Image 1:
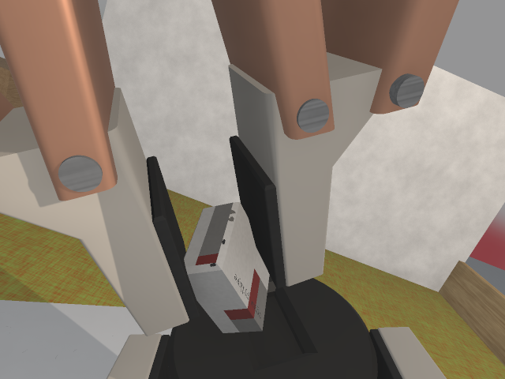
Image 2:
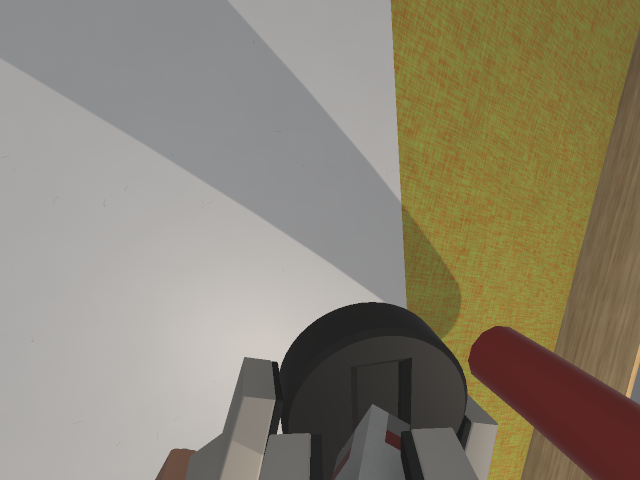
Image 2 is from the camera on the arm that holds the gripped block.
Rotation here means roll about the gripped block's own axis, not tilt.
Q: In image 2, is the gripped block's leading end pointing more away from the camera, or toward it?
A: away
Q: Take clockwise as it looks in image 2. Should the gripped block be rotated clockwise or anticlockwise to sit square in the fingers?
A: anticlockwise
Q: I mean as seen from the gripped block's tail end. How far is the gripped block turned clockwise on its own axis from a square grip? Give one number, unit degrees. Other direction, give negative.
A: 28
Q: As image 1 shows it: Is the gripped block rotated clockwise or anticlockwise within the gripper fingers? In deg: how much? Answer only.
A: clockwise, 28 degrees
